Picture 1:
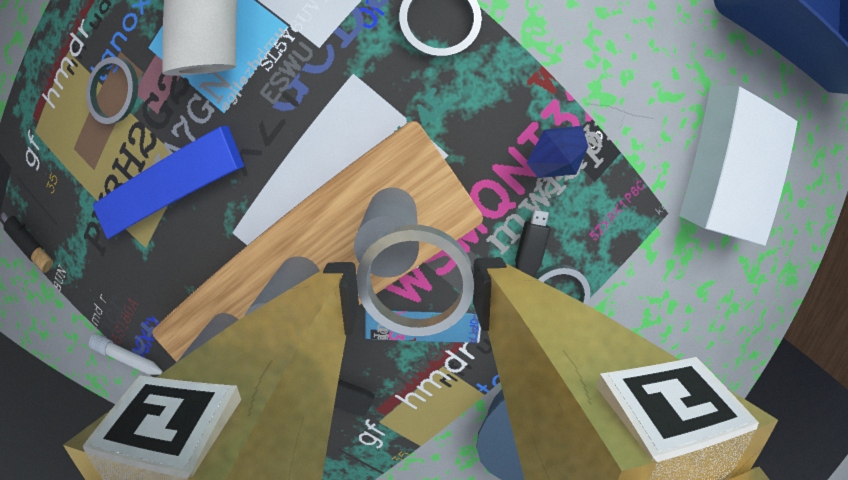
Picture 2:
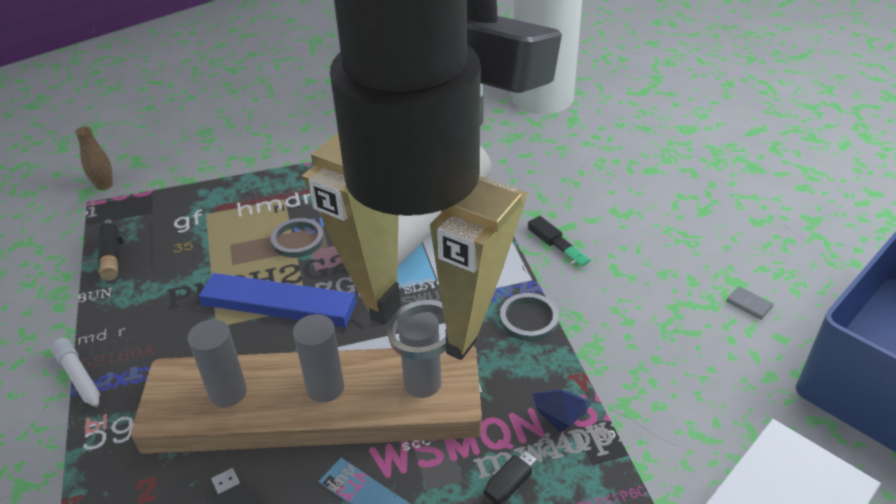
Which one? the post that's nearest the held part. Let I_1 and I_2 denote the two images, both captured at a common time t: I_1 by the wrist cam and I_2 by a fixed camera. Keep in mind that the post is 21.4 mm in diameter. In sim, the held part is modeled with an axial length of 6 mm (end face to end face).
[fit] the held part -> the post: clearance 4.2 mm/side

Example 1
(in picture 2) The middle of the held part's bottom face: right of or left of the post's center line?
Right

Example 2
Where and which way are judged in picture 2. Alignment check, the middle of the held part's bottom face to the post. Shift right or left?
Left

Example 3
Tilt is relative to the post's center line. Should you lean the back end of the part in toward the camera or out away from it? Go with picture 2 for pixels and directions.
toward

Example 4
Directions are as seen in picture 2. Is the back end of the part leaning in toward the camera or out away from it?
away

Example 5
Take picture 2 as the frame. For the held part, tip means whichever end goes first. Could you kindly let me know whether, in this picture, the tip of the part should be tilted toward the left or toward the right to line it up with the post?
The tip should be tilted toward the left.

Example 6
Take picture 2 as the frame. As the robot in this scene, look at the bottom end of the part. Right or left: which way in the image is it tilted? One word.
right

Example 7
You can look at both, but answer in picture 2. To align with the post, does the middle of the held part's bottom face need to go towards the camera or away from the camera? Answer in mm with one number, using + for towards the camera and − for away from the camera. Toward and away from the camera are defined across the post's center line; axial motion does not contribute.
-12.3

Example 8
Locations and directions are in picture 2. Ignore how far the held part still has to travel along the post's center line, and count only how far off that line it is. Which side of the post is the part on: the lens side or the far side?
the lens side
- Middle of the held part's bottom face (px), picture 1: [416, 278]
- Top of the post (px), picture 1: [386, 247]
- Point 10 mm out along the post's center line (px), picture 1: [384, 258]
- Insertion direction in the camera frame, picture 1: [-0.03, -0.31, 0.95]
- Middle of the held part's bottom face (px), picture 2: [424, 333]
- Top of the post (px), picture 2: [418, 324]
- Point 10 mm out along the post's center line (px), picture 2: [417, 311]
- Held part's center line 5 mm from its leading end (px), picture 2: [422, 326]
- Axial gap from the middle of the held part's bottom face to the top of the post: 6.8 mm
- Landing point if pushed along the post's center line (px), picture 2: [424, 341]
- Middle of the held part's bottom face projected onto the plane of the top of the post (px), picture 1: [415, 270]

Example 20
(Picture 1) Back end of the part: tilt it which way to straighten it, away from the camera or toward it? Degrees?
Toward the camera, 2°

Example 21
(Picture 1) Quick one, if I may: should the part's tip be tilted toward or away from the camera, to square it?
Away
